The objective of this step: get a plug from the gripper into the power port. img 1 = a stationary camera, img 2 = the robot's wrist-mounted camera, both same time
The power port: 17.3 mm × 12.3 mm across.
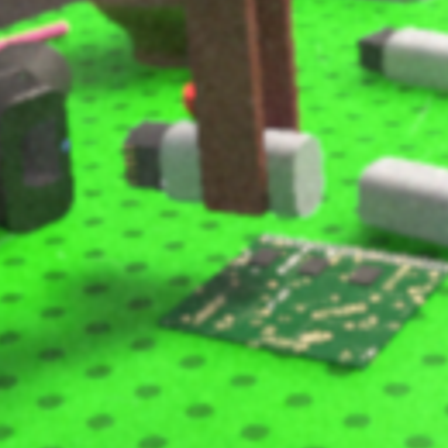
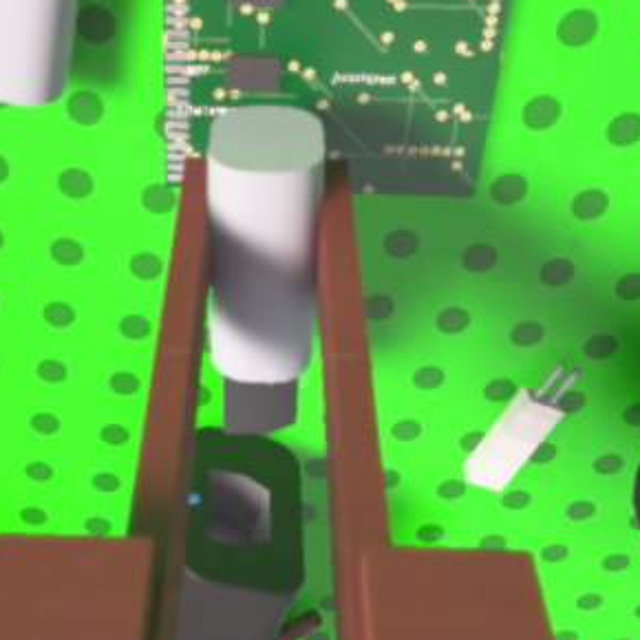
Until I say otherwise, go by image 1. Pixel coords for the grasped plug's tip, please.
[134, 157]

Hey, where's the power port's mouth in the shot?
[40, 155]

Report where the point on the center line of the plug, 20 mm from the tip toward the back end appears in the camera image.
[202, 164]

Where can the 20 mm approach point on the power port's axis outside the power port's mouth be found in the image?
[88, 171]

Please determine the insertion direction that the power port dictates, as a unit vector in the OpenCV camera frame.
[-0.71, -0.12, 0.69]

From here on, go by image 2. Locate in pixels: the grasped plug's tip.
[261, 398]

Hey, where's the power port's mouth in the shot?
[239, 508]

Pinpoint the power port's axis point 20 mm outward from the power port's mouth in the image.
[269, 436]

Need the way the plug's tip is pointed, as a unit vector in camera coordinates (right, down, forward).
[0.01, 0.81, 0.59]

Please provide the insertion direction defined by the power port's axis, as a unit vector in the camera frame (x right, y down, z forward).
[-0.26, 0.79, 0.56]

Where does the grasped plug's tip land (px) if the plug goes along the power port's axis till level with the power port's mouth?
[211, 523]

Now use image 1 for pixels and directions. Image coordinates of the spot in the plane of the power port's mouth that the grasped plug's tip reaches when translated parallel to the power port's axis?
[53, 133]

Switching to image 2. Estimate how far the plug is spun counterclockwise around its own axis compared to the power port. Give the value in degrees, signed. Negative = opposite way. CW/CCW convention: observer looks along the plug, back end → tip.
-0.8

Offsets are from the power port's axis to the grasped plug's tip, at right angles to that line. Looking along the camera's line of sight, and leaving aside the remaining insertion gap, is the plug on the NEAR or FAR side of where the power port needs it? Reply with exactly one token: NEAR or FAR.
NEAR

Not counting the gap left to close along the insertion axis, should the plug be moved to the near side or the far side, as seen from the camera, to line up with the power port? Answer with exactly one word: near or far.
far

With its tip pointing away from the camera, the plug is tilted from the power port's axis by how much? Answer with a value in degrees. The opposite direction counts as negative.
5.5

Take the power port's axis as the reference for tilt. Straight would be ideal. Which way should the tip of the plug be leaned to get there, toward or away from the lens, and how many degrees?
Toward the lens, 5.5°

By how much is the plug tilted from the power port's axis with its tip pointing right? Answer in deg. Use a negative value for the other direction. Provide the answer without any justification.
14.6

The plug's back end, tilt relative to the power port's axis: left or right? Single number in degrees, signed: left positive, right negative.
14.6
